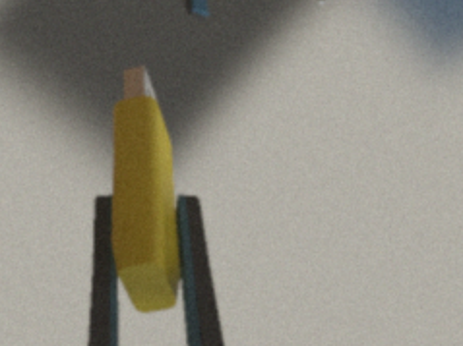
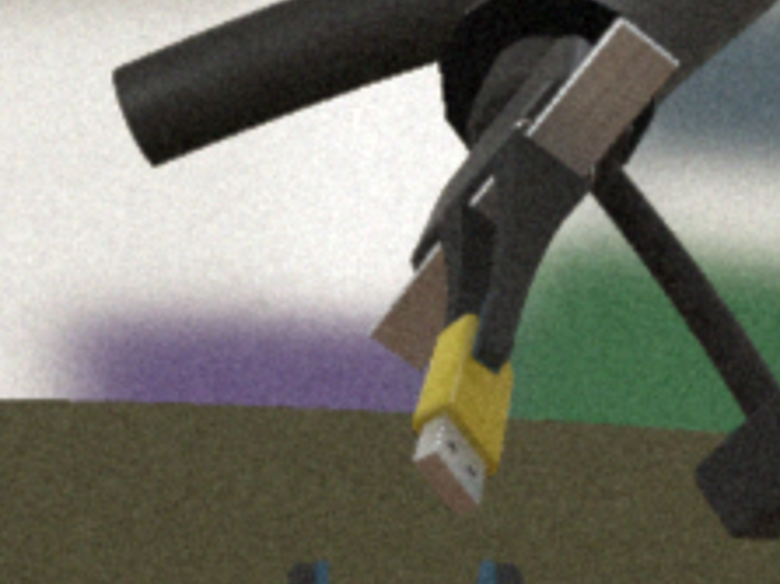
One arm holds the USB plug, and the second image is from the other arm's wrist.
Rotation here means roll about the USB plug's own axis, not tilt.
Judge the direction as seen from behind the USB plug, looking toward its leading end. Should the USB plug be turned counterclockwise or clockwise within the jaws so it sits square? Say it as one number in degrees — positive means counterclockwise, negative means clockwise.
-18

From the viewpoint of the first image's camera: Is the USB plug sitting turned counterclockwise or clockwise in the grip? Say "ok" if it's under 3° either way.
counterclockwise

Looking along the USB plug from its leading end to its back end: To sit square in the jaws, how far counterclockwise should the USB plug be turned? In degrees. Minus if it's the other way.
18

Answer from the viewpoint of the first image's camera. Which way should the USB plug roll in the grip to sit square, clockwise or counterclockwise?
clockwise

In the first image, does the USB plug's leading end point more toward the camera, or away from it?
away
